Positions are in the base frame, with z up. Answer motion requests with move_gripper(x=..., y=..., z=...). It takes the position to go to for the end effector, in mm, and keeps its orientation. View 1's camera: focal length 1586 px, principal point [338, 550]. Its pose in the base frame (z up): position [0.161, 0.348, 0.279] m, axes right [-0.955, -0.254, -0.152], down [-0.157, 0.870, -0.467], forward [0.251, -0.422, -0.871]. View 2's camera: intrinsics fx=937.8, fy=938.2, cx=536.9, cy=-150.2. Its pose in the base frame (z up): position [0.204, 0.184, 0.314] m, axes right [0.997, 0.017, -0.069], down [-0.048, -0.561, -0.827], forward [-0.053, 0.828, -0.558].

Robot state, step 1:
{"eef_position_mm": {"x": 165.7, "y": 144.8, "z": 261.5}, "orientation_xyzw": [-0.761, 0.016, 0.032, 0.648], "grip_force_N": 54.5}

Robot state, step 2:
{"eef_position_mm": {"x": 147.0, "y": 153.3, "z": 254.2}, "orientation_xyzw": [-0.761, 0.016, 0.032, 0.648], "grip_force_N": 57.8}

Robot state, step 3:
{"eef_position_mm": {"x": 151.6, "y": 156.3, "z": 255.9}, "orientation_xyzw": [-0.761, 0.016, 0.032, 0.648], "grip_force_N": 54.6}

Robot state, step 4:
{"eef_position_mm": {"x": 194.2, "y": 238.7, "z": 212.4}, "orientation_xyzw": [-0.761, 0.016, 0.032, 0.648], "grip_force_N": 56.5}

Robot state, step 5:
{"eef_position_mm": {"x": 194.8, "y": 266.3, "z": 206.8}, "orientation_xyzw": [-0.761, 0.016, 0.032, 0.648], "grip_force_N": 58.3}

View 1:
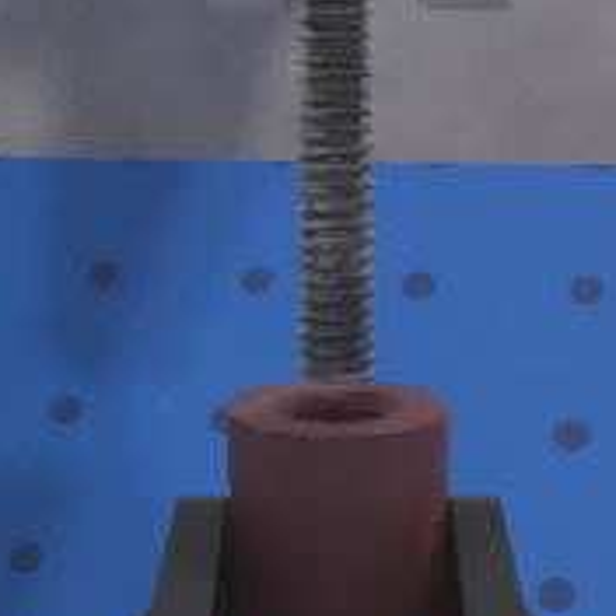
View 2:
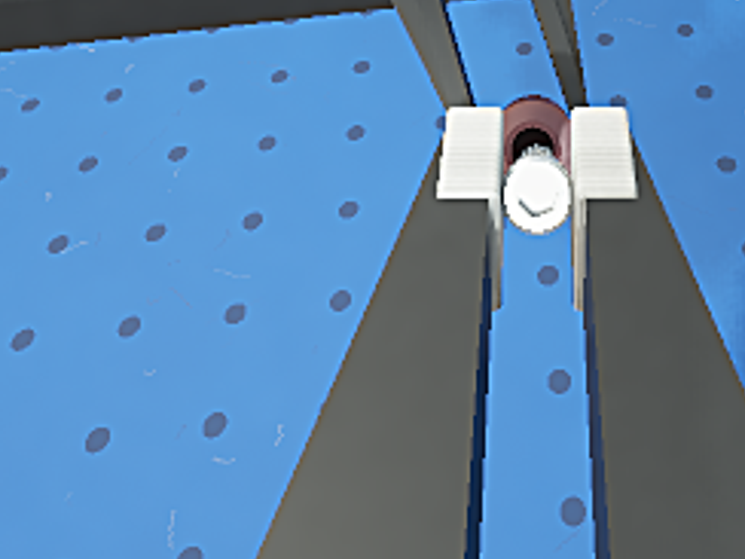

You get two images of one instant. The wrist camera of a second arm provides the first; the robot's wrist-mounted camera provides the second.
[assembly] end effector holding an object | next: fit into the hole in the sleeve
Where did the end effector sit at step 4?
{"x": 194.2, "y": 238.7, "z": 212.4}
